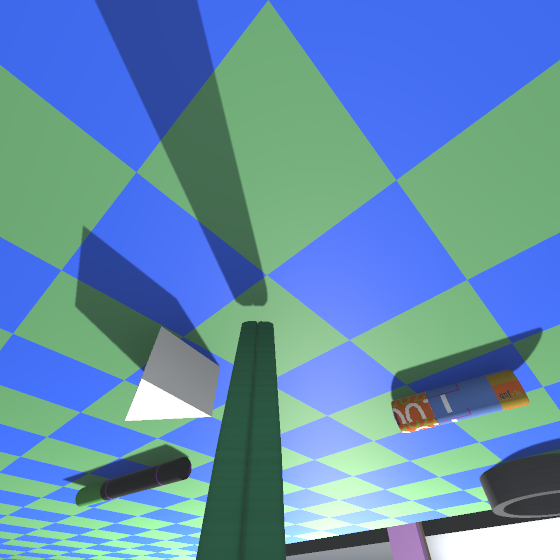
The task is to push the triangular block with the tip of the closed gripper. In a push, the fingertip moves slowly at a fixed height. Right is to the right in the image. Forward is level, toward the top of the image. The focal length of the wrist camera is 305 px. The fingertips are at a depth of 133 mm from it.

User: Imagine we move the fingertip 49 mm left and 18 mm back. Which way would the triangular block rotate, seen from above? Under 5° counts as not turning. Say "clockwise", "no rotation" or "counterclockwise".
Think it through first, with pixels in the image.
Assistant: The push goes from (258, 326) to (155, 351).
In the image, it goes mostly left.
The center of mass is at (168, 379). Projected to the push's height, it's at (172, 365).
The push's line passes above the center of mass.
Pushing left, above the center of mass, turns it counterclockwise.
Answer: counterclockwise

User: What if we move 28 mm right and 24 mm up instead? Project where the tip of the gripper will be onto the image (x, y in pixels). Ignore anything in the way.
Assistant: (329, 376)

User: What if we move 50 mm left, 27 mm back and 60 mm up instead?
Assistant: (108, 513)

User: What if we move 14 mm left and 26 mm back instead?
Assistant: (232, 361)
